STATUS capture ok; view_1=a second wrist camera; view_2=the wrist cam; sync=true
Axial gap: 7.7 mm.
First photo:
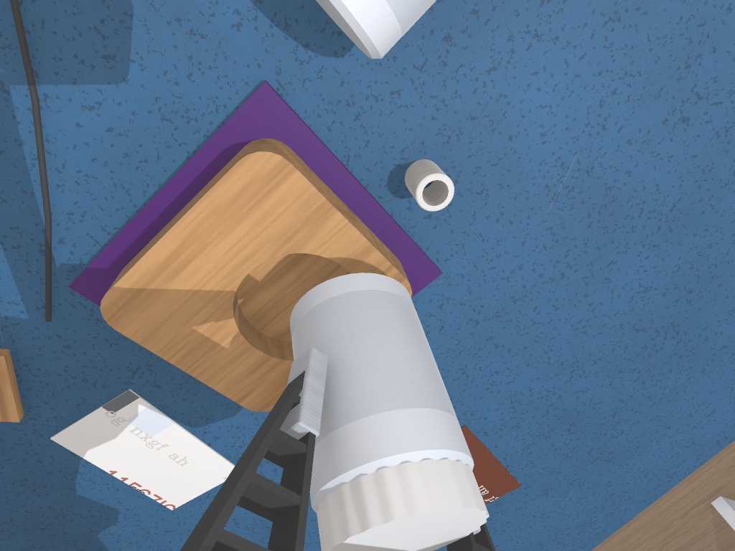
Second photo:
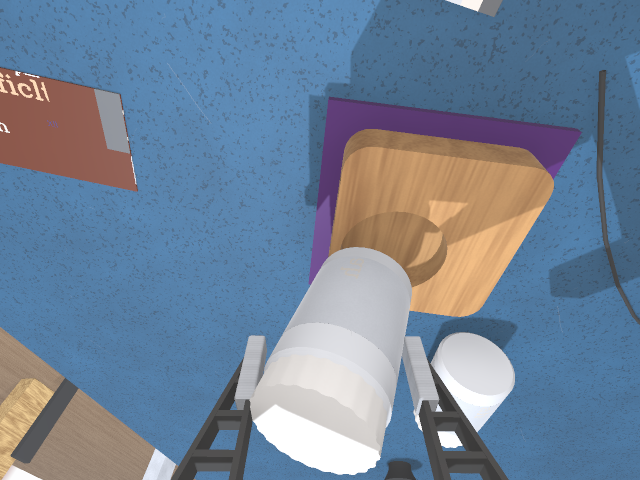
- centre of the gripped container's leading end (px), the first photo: [351, 313]
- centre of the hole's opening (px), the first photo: [300, 311]
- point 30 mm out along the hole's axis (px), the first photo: [301, 359]
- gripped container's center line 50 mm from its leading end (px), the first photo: [380, 430]
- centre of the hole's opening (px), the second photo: [392, 254]
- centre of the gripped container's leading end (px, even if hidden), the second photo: [364, 285]
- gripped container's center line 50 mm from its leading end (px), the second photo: [338, 358]
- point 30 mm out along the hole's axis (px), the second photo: [397, 299]
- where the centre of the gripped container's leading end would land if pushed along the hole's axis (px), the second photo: [364, 274]
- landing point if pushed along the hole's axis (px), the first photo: [349, 302]
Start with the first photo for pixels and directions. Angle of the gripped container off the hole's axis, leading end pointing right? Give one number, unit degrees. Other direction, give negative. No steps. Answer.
-3.8
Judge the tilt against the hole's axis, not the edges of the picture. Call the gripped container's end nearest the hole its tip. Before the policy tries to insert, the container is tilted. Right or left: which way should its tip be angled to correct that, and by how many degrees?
Right, 3.8 degrees
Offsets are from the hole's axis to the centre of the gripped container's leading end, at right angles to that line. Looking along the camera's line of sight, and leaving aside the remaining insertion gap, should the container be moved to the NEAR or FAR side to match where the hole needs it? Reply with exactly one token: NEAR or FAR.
FAR
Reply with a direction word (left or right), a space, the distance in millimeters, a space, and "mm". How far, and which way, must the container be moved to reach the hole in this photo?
left 20 mm
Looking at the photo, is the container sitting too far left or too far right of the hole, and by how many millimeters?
Too far right, 20 mm
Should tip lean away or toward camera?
away
